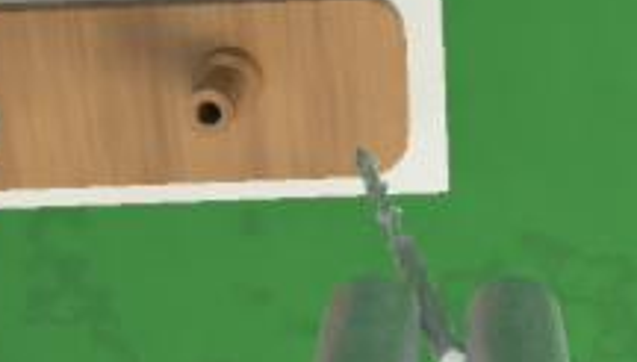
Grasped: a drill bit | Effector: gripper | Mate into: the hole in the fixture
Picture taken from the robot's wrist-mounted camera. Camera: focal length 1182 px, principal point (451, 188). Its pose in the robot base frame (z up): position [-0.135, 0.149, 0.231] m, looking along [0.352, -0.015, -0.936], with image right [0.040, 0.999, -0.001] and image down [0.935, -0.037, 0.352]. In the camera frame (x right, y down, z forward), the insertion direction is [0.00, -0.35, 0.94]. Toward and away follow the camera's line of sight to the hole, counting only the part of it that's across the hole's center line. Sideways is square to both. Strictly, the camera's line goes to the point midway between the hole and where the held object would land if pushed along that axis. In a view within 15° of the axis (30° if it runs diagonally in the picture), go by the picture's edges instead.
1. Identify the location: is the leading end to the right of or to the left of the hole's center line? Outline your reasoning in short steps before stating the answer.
Leading end at (363, 156), hole at (208, 113)
Gap along the axis ≈ 16.1 mm
Pushed straight in, it lands at (370, 125)
Its miss has a component of 153.3 px to the right
Scale that way ≈ 5.98 px/mm
Offset = 153.3 / 5.98 = 25.6 mm
So: Right

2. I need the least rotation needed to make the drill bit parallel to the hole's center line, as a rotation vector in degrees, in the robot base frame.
[13, -4, 0]

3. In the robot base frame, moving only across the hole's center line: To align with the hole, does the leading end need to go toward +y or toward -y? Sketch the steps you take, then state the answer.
Move to the right ≈ -25.6 mm, along [0.46, 0.89, 0.00]
Move away from the viewer ≈ 9.6 mm, along [0.89, -0.46, 0.00]
y: -25.6 × 0.89 + 9.6 × -0.46 = -27.2 mm
So: -y

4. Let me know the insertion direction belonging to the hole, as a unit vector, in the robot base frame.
[0.00, 0.00, -1.00]

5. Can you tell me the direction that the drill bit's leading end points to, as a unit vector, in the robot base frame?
[-0.08, -0.23, -0.97]

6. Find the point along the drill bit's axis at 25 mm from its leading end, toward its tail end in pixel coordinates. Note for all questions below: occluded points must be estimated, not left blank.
(393, 225)

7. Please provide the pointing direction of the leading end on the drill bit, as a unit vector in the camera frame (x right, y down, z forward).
[-0.23, -0.40, 0.89]
